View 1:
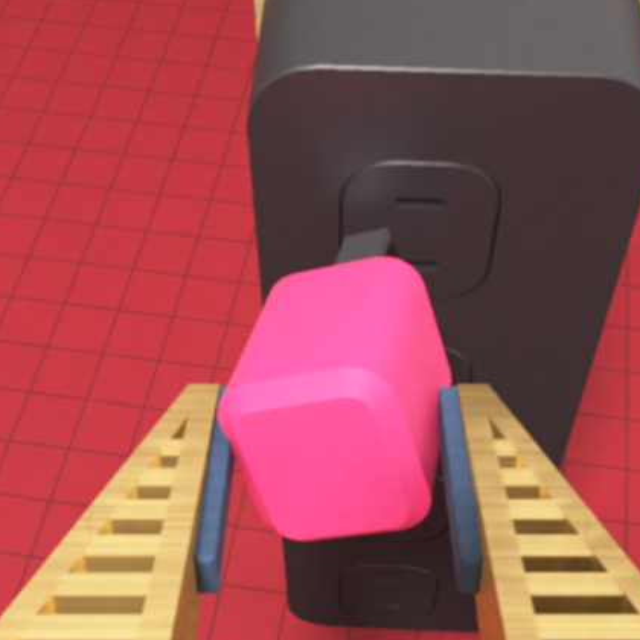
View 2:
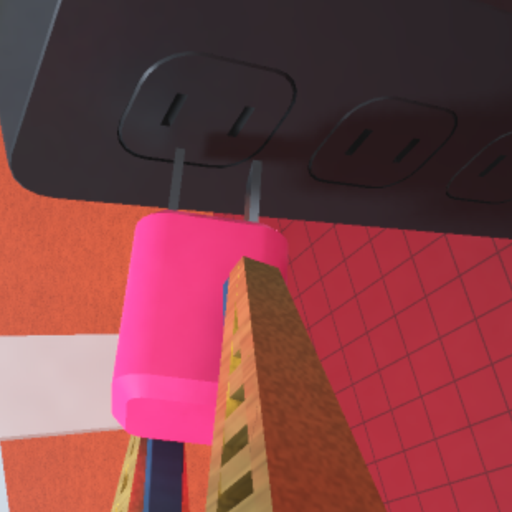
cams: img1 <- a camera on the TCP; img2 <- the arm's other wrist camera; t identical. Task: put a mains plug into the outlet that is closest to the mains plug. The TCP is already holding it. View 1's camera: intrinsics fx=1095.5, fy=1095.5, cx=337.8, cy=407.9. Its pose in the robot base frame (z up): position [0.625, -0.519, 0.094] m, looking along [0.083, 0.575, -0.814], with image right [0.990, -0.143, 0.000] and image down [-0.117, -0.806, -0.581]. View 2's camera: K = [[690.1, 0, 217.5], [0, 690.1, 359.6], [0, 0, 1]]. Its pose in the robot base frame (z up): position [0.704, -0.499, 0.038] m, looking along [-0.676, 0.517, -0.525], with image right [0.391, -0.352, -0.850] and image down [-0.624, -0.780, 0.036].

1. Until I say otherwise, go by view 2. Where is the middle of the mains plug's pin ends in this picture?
[216, 165]
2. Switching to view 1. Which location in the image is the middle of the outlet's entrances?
[417, 235]
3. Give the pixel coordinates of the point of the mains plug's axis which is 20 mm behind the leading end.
[358, 347]
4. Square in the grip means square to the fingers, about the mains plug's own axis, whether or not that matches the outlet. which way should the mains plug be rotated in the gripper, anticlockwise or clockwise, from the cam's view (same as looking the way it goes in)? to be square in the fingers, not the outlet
clockwise
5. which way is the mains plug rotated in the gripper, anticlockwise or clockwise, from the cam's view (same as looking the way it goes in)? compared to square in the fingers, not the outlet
anticlockwise
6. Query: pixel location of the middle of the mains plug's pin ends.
[380, 274]
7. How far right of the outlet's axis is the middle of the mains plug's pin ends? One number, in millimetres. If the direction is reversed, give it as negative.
-5.1
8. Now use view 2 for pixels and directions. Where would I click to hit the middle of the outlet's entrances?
[208, 116]
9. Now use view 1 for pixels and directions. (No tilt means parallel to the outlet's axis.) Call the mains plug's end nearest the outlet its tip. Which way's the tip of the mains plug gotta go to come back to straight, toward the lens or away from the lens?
Toward
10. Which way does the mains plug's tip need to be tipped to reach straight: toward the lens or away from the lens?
Toward the lens, by 19°.
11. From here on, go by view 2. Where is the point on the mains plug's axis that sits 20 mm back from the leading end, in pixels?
[207, 266]
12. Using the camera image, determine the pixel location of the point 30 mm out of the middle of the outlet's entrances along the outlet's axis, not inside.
[262, 270]
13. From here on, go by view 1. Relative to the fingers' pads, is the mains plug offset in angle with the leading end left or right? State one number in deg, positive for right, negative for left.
10
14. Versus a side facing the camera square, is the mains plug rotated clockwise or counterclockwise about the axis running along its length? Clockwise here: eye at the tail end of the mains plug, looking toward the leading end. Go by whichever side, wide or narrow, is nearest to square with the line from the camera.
counterclockwise
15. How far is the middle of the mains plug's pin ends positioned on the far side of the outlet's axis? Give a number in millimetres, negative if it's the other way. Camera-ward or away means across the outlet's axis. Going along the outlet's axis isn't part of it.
2.4
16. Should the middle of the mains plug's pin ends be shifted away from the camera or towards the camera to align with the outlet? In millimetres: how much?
2.4 mm towards
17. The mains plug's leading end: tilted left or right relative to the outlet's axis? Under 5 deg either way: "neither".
right
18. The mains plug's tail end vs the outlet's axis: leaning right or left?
left
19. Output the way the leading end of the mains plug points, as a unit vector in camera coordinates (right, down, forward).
[0.17, -0.57, 0.80]
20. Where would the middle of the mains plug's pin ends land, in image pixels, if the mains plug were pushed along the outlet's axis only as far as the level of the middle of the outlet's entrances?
[381, 246]
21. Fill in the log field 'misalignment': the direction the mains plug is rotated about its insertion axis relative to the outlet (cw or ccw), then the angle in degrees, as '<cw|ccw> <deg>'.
ccw 20
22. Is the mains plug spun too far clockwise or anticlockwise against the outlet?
anticlockwise
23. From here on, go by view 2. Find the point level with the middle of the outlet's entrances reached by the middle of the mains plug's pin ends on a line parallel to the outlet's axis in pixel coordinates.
[208, 140]
